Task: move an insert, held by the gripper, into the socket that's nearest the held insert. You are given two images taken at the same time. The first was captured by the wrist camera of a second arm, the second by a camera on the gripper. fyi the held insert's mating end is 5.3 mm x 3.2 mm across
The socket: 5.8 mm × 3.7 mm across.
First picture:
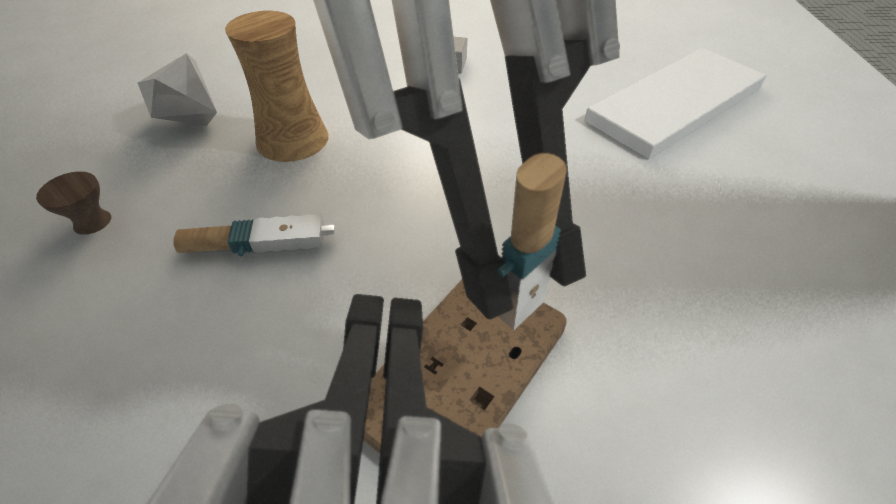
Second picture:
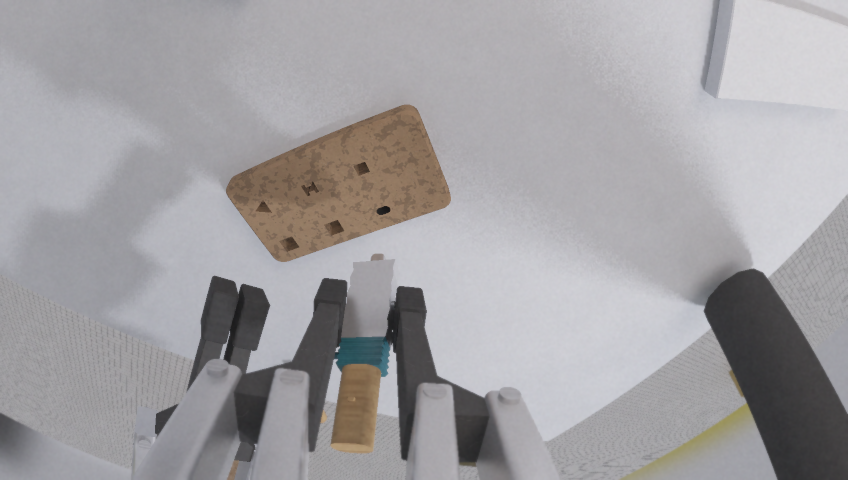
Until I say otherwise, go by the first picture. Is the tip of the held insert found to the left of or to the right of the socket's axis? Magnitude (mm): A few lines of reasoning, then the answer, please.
Tip at (519, 315), socket at (515, 352)
Gap along the axis ≈ 26.8 mm
Pushed straight in, it lands at (511, 356)
Its miss has a component of 3.1 px to the left
Scale that way ≈ 2.73 px/mm
Offset = 3.1 / 2.73 = 1.1 mm
Answer: left, 1.1 mm
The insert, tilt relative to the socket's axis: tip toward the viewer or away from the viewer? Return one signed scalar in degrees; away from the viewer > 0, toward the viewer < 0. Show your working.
Tip at (519, 315)
50 mm back along its center line: (533, 224)
If it were straight, that would be at (541, 204)
The difference has a component of 19.7 px toward the viewer
At about 2.79 px/mm, that's 19.7 / 2.79 = 7.1 mm
Its back end leans asin(7.1 / 50) = 8° that way, so its tip points away from the viewer
Answer: +8
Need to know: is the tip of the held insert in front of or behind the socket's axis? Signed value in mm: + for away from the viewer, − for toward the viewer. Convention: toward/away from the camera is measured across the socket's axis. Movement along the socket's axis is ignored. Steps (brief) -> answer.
The first picture: tip at (519, 315), socket at (515, 352)
The second picture: tip at (378, 256), socket at (383, 210)
Let g be the gap along the axis, d the offset away from the first picture's camera, and s the offset to the right in the first picture
s ≈ -1.1 mm
In the first picture it looks 12.1 mm out along the axis: 0.51 g + 0.86 d + 0.01 s = 12.1
In the second picture it looks 16.0 mm out along the axis: 0.59 g - 0.56 d + 0.58 s = 16.0
Solving: g = 26.6 mm, d = -1.7 mm
Answer: -1.7
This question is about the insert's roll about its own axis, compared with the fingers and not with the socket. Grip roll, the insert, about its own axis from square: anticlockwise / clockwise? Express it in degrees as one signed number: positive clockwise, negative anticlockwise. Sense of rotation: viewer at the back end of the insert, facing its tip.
-18
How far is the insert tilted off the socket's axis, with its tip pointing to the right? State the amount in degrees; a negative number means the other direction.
+1
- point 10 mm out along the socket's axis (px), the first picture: (518, 338)
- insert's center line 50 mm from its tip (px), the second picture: (359, 384)
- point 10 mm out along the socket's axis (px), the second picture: (383, 225)
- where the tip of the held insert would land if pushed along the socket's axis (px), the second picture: (378, 211)
